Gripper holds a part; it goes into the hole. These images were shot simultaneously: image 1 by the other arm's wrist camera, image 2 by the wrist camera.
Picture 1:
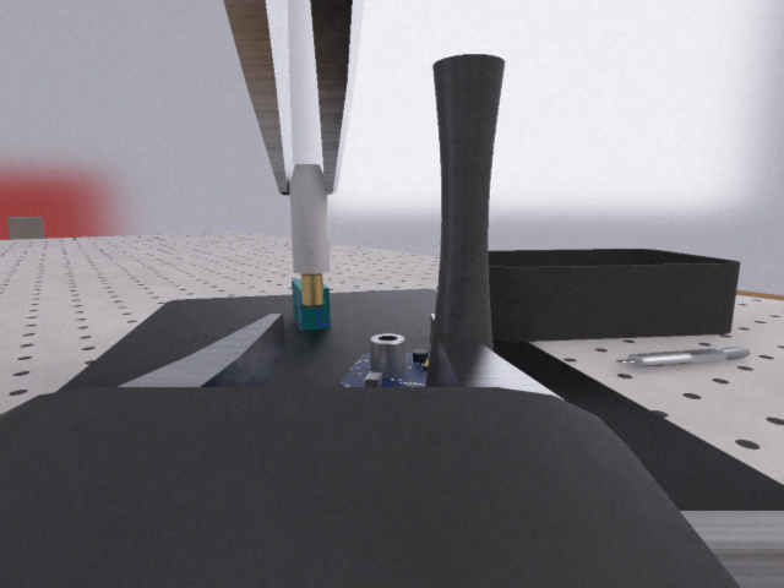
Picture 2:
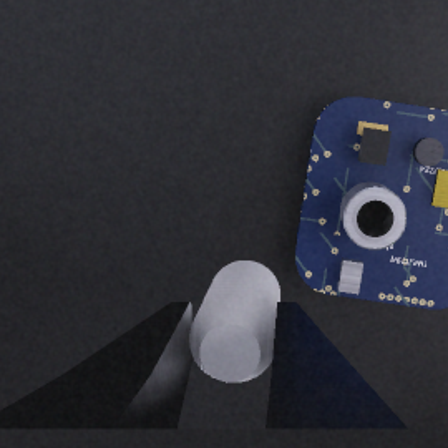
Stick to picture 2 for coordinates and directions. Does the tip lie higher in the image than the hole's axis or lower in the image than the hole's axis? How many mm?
11.5 mm lower
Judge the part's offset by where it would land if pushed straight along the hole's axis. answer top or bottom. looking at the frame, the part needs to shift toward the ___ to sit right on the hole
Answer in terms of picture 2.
top
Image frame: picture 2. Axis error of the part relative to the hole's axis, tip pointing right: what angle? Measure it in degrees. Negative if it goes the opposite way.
0
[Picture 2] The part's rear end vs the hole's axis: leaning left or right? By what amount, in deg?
0°
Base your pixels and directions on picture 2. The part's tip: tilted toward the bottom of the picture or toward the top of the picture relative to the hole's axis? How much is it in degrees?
0°
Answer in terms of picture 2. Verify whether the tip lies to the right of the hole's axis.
no
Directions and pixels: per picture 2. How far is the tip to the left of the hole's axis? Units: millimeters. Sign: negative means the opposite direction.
29.0
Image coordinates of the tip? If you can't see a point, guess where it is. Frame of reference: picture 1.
x=313, y=306
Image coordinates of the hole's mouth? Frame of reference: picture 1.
x=387, y=338
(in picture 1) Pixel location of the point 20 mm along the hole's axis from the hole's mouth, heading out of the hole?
x=387, y=292
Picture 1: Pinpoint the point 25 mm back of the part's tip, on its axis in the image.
x=310, y=243
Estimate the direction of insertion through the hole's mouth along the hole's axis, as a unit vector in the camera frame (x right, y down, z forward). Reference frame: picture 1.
[0.01, 0.98, 0.19]
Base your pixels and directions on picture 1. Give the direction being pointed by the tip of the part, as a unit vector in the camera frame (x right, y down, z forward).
[0.01, 0.98, 0.19]
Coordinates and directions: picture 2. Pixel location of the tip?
x=248, y=280
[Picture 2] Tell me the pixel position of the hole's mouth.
x=375, y=218
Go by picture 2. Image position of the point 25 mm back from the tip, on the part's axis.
x=241, y=307
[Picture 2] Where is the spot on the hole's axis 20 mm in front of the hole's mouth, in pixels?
x=384, y=230
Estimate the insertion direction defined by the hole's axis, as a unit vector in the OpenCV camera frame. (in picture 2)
[0.00, -0.19, 0.98]
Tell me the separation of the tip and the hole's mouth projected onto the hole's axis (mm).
16.2
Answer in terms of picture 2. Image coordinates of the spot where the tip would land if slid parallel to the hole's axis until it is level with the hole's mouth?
x=252, y=267
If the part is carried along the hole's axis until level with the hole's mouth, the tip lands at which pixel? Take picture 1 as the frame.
x=314, y=345
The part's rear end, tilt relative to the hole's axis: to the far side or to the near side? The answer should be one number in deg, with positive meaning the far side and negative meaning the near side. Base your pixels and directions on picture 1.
0
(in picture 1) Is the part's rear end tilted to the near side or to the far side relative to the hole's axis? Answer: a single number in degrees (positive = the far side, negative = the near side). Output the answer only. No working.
0
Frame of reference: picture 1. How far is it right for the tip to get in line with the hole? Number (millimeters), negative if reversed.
30.3
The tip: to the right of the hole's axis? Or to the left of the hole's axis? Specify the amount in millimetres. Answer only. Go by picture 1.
30.3 mm left
